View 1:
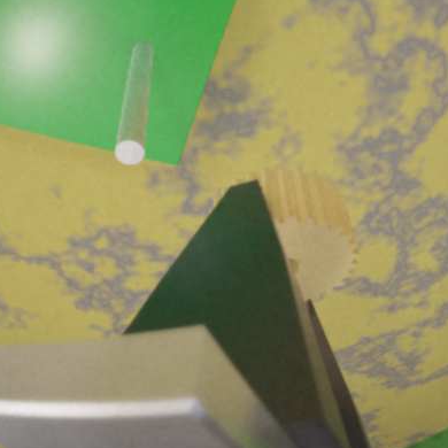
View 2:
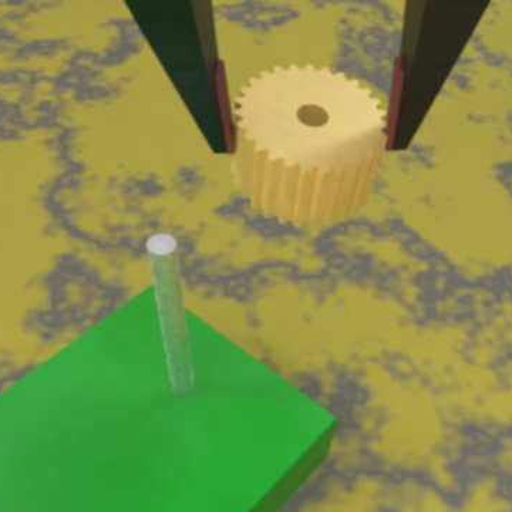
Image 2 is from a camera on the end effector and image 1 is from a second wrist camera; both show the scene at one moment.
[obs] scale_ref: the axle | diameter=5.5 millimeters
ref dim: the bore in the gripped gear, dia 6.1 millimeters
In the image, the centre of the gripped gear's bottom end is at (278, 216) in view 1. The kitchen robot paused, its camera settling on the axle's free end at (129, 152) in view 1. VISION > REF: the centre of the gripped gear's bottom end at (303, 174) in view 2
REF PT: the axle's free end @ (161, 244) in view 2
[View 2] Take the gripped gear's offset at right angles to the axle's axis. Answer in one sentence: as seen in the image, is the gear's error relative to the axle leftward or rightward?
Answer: Its error is rightward.
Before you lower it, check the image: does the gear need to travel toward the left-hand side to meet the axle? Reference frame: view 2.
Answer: Yes
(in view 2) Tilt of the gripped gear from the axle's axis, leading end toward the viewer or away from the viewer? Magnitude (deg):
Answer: away, 6 deg
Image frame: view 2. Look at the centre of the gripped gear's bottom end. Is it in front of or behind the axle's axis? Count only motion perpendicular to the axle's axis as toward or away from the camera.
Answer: behind
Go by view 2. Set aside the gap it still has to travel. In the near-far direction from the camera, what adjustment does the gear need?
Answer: Move it nearer the camera.
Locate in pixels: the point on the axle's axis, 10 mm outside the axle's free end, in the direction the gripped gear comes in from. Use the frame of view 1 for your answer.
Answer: (126, 186)
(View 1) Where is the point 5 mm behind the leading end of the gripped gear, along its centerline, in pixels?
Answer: (280, 234)
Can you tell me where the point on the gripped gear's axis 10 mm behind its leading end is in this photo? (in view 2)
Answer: (309, 132)
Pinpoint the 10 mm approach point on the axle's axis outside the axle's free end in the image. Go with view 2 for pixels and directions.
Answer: (155, 199)
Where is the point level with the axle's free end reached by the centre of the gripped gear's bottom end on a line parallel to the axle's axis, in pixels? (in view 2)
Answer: (302, 181)
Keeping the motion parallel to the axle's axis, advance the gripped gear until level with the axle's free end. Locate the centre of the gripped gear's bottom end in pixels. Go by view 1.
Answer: (276, 211)
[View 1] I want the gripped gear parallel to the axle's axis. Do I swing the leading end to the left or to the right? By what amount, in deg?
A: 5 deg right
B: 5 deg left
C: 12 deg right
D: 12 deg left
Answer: B
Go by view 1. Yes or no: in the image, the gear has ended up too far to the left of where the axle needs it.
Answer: No
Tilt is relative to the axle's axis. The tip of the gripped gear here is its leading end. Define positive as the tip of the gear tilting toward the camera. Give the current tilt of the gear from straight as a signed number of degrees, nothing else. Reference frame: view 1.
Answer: 4
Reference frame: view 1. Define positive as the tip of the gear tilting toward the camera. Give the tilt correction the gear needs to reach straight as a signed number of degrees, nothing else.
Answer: -4
